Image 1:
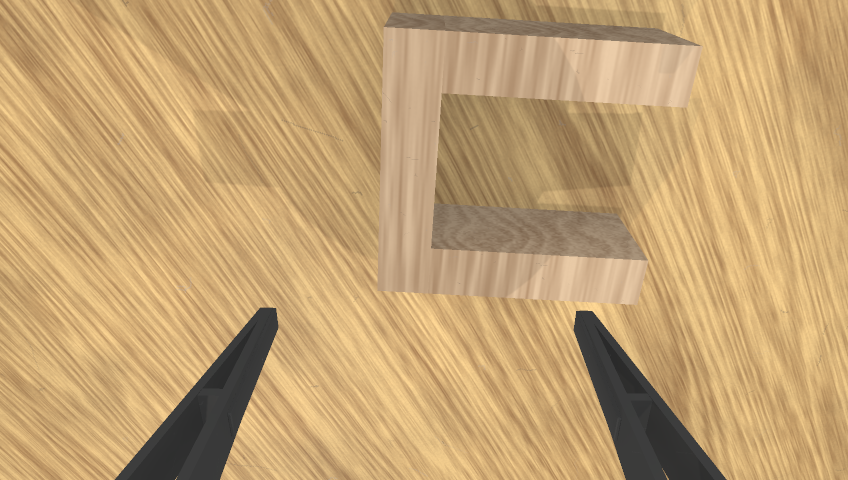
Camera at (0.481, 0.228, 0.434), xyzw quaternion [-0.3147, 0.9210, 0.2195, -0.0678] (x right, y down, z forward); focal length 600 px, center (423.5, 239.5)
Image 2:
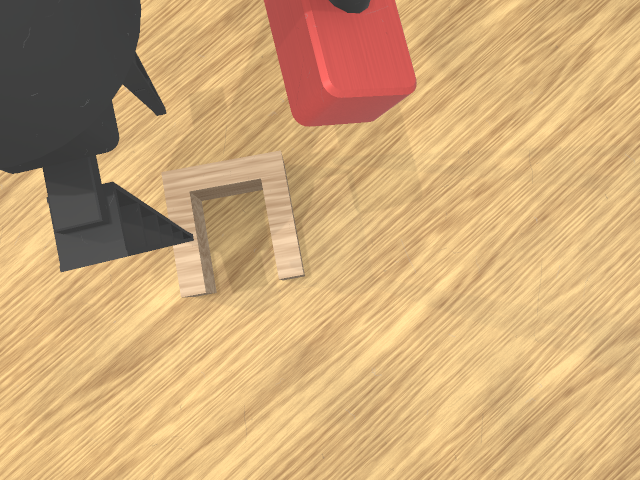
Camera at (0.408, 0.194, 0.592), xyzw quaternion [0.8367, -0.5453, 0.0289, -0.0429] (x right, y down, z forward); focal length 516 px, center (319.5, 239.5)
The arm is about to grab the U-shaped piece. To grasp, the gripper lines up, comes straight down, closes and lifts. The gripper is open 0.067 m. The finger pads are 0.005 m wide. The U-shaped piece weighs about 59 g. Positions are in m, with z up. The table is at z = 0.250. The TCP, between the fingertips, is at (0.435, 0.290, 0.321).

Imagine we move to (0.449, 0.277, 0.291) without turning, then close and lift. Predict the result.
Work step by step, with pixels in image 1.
Open fingertips: (283, 189) and (543, 191)
Their height above the table: 0.041 m
Way in: clear.
Between the pads: nothing. They close 0.008 m short of it.
Answer: The fingers miss it, and close on air.
